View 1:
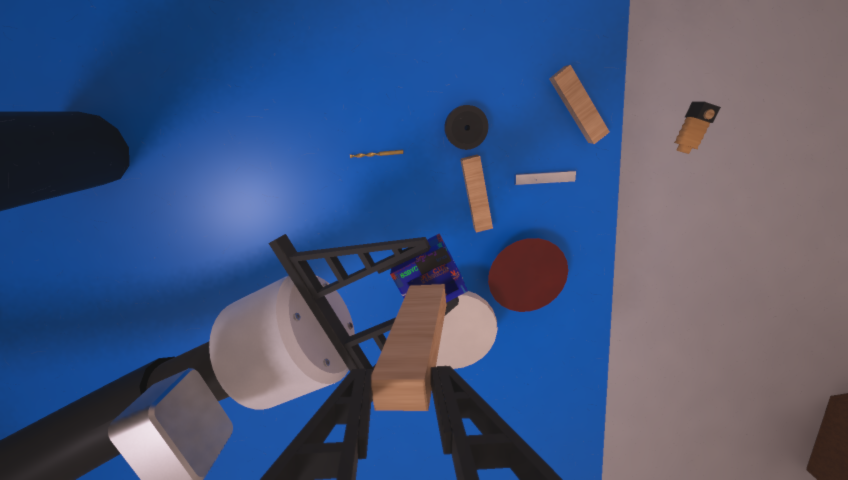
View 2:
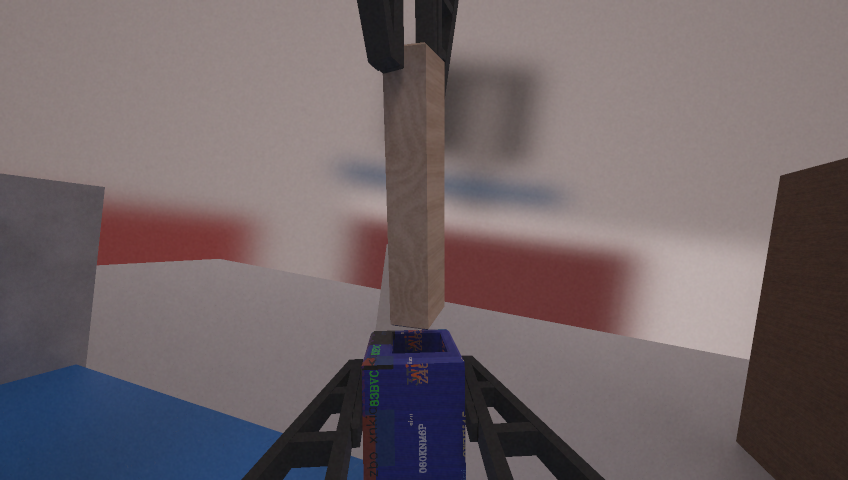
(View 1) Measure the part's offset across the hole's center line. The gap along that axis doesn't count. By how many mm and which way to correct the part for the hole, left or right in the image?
3.5 mm right
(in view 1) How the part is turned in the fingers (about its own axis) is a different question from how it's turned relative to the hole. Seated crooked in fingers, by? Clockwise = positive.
-7°
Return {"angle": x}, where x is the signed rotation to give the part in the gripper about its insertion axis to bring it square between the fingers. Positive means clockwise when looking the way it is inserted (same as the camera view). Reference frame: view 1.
{"angle": 7}
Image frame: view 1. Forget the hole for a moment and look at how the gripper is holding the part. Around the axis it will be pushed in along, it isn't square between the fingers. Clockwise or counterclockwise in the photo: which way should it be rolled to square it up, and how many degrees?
clockwise, 7 degrees
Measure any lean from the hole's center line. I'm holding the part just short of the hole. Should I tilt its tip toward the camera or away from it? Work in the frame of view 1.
Away from the camera.
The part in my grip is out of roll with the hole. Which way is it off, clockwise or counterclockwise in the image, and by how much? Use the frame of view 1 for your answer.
Clockwise, by 22°.
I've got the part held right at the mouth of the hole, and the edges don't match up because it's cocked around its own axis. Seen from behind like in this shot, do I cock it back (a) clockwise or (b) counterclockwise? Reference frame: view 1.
b
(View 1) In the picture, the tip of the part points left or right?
right
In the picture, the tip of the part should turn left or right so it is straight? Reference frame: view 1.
left
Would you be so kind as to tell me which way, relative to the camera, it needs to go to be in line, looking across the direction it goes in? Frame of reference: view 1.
Toward the camera
